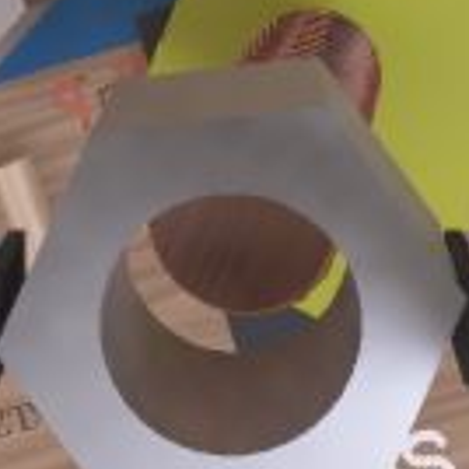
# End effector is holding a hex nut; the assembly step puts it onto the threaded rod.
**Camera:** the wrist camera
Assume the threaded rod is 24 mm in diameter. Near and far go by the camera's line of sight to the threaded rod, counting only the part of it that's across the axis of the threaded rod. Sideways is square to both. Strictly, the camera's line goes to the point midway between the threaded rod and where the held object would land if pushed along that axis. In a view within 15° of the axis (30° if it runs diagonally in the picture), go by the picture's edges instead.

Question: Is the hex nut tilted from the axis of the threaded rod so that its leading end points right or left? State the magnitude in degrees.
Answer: left, 8°
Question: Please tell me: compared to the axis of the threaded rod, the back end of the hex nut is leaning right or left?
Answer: right
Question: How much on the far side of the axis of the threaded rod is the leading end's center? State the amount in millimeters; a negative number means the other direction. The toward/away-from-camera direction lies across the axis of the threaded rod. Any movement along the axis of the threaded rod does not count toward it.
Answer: 0
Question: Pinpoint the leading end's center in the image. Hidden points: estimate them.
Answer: (237, 240)
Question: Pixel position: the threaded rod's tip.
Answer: (241, 217)
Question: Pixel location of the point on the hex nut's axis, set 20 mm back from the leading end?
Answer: (231, 322)
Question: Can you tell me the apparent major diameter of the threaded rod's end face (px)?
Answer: 191 px
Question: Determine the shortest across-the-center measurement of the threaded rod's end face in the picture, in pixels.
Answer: 179 px
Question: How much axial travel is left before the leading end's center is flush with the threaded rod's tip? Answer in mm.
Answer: 7 mm
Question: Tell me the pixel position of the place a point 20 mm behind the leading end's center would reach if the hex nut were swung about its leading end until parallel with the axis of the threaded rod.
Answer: (197, 319)
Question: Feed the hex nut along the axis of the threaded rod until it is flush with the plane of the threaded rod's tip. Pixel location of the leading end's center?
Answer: (248, 217)
